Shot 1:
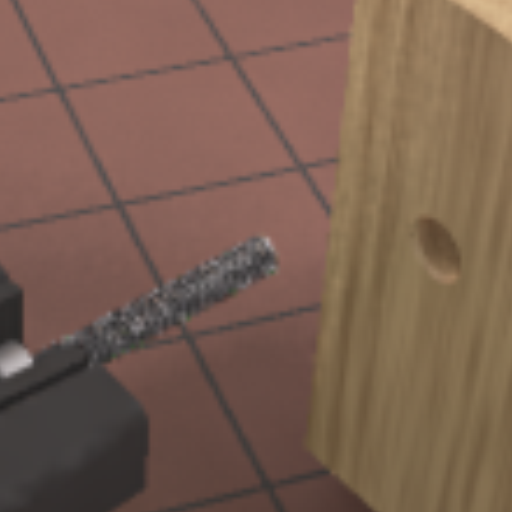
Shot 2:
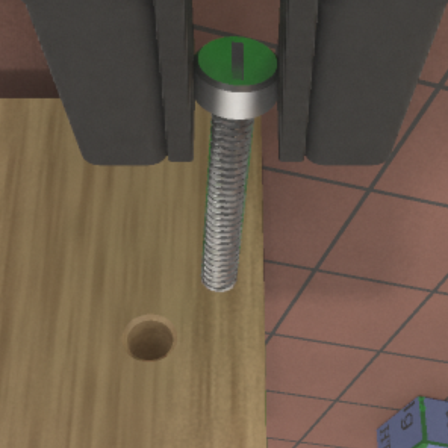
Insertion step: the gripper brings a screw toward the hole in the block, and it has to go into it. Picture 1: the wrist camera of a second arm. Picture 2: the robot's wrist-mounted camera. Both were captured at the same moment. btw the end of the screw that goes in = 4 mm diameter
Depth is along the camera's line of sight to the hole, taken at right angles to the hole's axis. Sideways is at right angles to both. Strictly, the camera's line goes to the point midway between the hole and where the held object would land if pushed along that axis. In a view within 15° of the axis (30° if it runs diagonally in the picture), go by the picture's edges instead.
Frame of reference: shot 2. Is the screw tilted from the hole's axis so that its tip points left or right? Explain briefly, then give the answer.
Tip at x=218, y=279
20 mm back along its center line: x=231, y=133
If it were straight, that would be at x=215, y=155
The difference has a component of 19.1 px right
At about 10.97 px/mm, that's 19.1 / 10.97 = 1.7 mm
Its back end leans asin(1.7 / 20) = 5° that way, so its tip points left
Answer: left
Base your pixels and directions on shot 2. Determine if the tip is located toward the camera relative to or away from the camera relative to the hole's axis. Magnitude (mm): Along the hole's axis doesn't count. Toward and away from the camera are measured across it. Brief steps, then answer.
Shot 2: tip at x=218, y=279, hole at x=149, y=337
Shot 1: tip at x=268, y=252, hole at x=435, y=250
Let g be the gap along the axis, d the offset away from shot 2's camera, and s the offset to the right in shot 2
s ≈ 8.4 mm
In shot 2 it looks 5.1 mm out along the axis: 0.51 g + 0.86 d - 0.06 s = 5.1
In shot 1 it looks 13.2 mm out along the axis: 0.82 g + 0.42 d + 0.39 s = 13.2
Solving: g = 12.6 mm, d = -0.9 mm
Answer: 0.9 mm toward
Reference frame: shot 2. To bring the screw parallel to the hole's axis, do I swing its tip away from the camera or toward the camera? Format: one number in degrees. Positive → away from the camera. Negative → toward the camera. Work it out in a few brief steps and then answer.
If it were straight, the screw would be seen about 34° from end-on
It's seen about 42° from end-on
Its back end leans 42 - 34 = 8° away from the camera, so its tip points toward the camera
Answer: +8
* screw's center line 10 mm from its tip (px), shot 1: x=174, y=303
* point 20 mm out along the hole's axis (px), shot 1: x=264, y=340
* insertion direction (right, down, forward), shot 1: [0.76, -0.30, 0.58]
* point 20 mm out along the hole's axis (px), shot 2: x=134, y=237
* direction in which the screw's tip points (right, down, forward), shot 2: [-0.07, 0.59, 0.80]
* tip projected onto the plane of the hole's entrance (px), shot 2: x=220, y=339
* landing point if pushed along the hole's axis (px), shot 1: x=373, y=199
